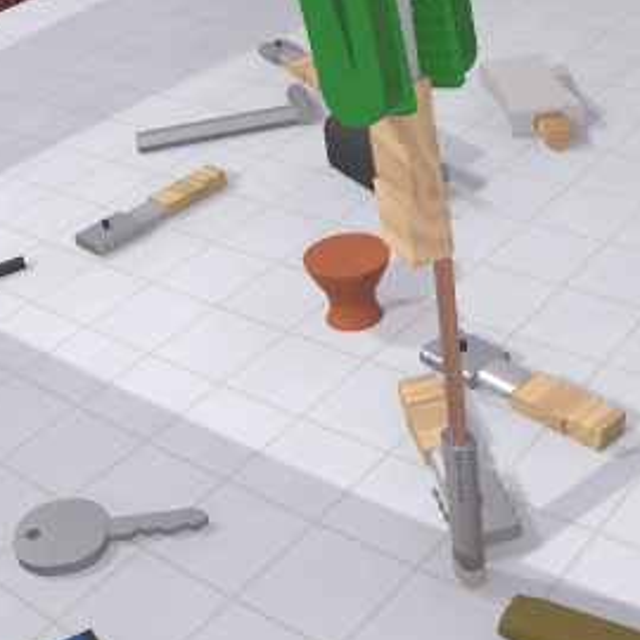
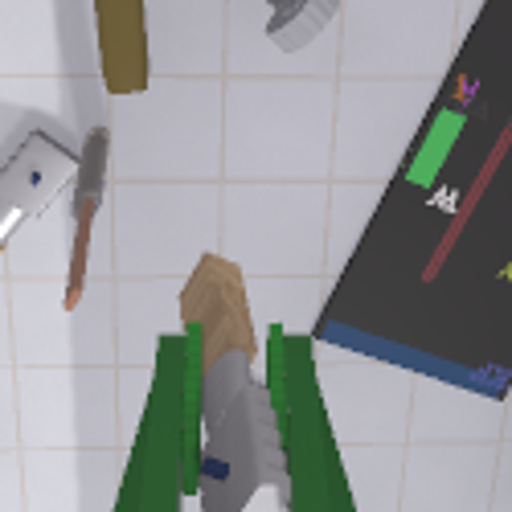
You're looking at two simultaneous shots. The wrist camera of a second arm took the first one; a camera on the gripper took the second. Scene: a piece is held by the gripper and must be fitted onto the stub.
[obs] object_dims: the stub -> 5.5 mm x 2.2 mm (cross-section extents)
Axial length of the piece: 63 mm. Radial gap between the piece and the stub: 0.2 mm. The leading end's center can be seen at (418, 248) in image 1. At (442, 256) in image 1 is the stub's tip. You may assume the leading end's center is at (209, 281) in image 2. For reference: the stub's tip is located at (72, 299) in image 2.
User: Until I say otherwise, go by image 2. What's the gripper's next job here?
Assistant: Tilt the piece's tail end 2° left, pivoting on its leading end. Roll it 3° clockwise, as seen from its tail end. Move the piece 25.2 mm left and 16.2 mm to the far side. Then slide it straight on.
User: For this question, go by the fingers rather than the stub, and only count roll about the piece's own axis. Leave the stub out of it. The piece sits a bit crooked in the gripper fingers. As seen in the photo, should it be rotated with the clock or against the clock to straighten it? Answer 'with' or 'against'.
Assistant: against
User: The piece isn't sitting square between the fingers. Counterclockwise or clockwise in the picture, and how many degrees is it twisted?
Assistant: Clockwise, 28°
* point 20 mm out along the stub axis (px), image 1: (433, 158)
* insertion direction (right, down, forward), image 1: [0.09, 0.87, 0.48]
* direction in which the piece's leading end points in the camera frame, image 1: [0.12, 0.86, 0.50]
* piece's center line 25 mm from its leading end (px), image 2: (222, 360)
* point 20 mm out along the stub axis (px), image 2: (64, 355)
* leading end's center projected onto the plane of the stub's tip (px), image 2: (205, 231)
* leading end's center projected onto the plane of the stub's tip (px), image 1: (428, 352)
